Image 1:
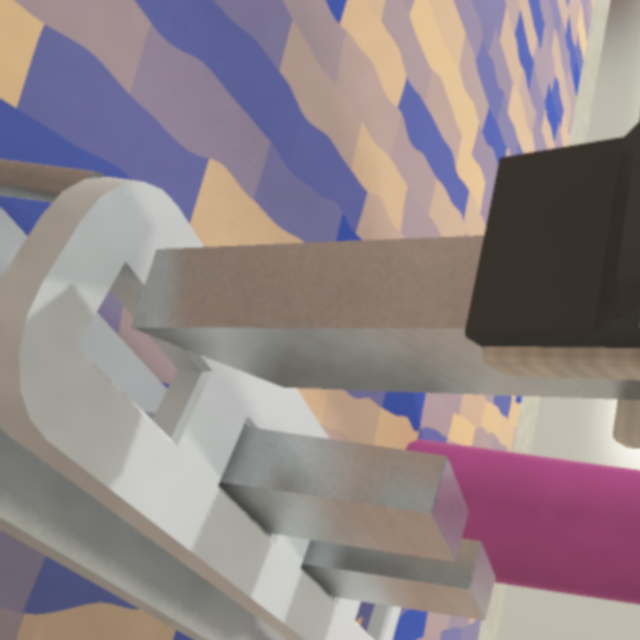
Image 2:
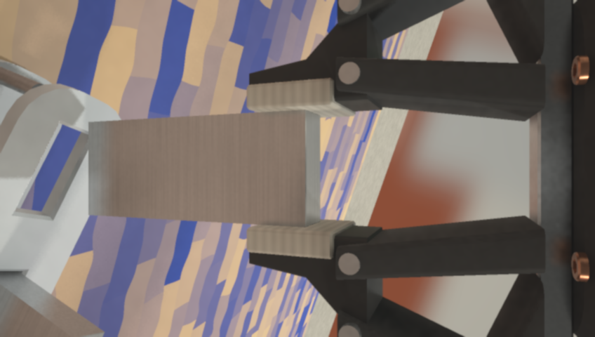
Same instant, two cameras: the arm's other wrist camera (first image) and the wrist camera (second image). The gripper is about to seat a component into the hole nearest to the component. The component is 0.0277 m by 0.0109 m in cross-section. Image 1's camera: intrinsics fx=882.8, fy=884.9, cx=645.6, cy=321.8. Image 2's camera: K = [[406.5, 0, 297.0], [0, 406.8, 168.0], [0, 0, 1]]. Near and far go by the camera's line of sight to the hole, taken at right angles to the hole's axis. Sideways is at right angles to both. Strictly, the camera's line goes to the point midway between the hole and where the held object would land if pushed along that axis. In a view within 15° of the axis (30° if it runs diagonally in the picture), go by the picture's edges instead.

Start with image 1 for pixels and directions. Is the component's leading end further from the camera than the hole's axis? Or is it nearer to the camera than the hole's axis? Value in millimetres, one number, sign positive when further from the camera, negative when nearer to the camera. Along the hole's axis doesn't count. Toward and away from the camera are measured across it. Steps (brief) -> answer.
Image 1: tip at [224, 324], hole at [152, 361]
Image 2: tip at [102, 168], hole at [56, 172]
Let g be the gap along the axis, d the offset away from image 1's camera, and s the offset downward in image 1
s ≈ -6.7 mm
In image 1 it looks 7.9 mm out along the axis: 0.85 g + 0.52 d + 0.01 s = 7.9
In image 2 it looks -7.5 mm across the axis (down is positive): 0.79 d + 0.61 s = -7.5
Solving: g = 12.0 mm, d = -4.3 mm
Final answer: -4.3

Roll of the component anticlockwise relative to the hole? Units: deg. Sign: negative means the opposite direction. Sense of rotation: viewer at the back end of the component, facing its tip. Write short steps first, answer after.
Across its tip, its midline runs from [213, 360] to [234, 288]
Matched to the hole, that would run from [206, 356] to [241, 292]
So it's rolled about 14° anticlockwise
Final answer: 14

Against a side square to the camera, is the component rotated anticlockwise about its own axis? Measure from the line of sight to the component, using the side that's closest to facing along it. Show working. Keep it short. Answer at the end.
Across its tip, its midline runs from [213, 360] to [234, 288]
Square to the camera, that would run from [224, 362] to [224, 285]
So it's rolled about 20° clockwise
Final answer: no

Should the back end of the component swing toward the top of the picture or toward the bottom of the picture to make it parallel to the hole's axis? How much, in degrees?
down, 5 degrees

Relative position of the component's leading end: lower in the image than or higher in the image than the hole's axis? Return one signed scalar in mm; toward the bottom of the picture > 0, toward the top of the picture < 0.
-6.7

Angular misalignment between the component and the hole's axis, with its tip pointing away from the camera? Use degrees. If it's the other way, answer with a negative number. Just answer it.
19

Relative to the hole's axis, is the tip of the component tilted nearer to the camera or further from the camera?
further
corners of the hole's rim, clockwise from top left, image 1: [125, 271], [207, 373], [176, 439], [83, 345]
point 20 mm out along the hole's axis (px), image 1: [283, 379]
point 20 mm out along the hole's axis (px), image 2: [100, 196]
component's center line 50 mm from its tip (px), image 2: [244, 168]
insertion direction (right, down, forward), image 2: [-0.87, -0.34, 0.36]
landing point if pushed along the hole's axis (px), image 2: [77, 155]
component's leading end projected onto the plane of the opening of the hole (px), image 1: [144, 312]

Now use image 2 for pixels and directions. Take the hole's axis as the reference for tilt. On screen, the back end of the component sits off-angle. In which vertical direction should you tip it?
Down

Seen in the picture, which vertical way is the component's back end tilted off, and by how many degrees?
Up, 19°
